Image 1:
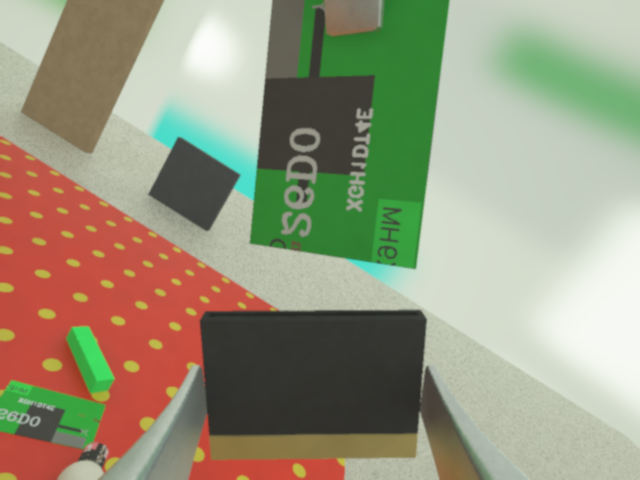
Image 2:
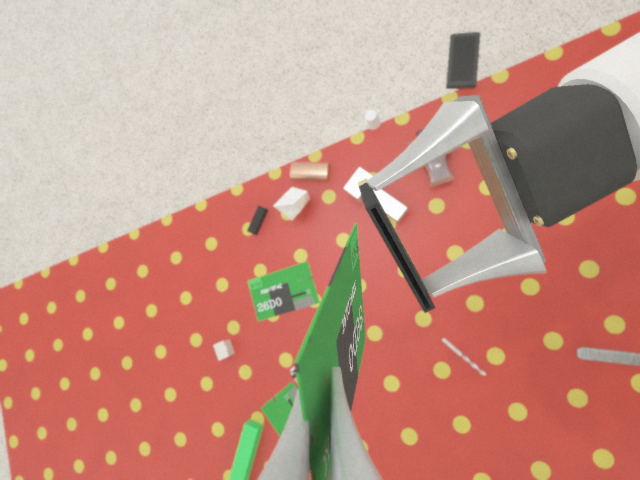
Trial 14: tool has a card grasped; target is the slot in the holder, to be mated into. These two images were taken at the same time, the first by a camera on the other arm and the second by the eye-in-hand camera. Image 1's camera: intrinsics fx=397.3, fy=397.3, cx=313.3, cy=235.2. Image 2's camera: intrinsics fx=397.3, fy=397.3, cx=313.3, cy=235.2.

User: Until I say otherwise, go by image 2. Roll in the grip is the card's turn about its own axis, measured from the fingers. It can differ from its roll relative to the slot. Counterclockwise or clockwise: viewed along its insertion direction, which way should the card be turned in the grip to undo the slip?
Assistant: It should be turned clockwise in the grip.
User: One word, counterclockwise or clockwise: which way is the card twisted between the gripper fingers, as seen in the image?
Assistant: counterclockwise
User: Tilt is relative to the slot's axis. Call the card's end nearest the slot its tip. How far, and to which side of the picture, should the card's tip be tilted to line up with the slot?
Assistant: 12° to the left
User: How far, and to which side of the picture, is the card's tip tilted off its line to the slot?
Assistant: 12° to the right
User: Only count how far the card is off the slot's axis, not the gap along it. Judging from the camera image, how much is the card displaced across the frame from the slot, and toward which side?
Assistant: 20 mm toward the left
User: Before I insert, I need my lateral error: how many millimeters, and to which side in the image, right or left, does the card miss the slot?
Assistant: 20 mm, left
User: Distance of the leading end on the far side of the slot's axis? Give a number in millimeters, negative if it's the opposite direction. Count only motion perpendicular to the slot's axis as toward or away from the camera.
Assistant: 0
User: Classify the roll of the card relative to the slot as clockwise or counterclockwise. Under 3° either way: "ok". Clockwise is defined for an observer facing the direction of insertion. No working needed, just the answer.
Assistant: clockwise
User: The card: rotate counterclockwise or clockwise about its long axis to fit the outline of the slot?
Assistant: counterclockwise
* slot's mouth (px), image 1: [313, 314]
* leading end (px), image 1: [326, 255]
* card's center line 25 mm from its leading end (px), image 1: [334, 173]
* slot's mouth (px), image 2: [402, 260]
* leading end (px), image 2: [360, 284]
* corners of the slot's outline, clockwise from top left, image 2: [370, 209], [375, 207], [430, 307], [426, 309]
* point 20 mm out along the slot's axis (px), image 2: [411, 282]
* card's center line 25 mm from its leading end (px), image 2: [351, 316]
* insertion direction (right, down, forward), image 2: [0.02, -0.36, 0.93]
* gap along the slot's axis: 10 mm
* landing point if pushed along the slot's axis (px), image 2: [358, 273]
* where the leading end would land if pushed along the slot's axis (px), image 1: [325, 286]
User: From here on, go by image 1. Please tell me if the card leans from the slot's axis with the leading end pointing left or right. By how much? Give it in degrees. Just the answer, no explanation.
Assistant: 6° left
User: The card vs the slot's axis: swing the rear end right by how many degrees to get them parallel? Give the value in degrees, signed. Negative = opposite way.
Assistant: -6
